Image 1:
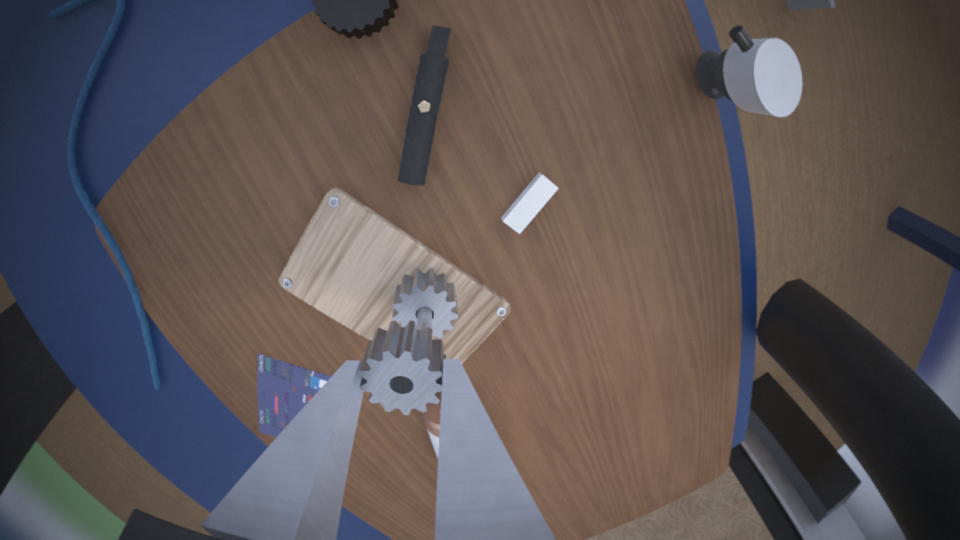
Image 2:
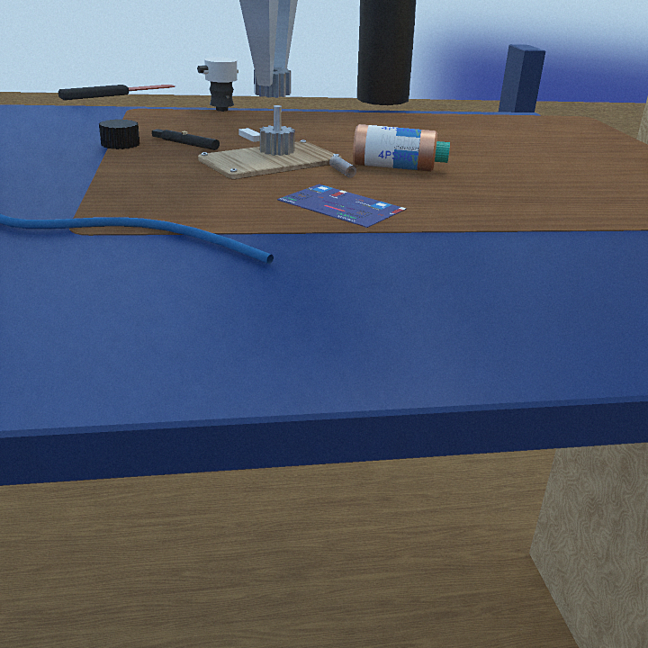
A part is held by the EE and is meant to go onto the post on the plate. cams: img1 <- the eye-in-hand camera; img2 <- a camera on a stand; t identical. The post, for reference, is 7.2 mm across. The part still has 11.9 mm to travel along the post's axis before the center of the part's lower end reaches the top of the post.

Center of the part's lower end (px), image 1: (406, 353)
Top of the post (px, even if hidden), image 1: (423, 340)
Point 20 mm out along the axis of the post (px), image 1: (422, 369)
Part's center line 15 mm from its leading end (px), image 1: (402, 376)
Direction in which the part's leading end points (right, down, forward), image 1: [-0.06, -0.42, 0.90]
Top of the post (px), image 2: (277, 106)
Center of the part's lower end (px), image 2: (272, 93)
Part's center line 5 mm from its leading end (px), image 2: (272, 87)
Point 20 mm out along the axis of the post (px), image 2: (277, 83)
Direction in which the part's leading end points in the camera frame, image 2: [-0.03, 0.86, 0.51]
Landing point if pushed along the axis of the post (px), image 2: (272, 107)
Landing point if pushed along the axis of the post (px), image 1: (408, 336)
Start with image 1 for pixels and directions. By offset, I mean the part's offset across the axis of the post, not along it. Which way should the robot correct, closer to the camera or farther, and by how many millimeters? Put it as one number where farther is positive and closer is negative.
+1.3 mm
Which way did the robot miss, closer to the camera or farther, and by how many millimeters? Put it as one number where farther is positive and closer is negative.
-1.3 mm
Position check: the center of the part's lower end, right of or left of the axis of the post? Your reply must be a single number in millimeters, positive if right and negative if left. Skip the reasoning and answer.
-7.0
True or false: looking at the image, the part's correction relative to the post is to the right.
True
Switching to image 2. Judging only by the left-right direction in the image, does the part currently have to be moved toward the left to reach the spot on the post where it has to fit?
No
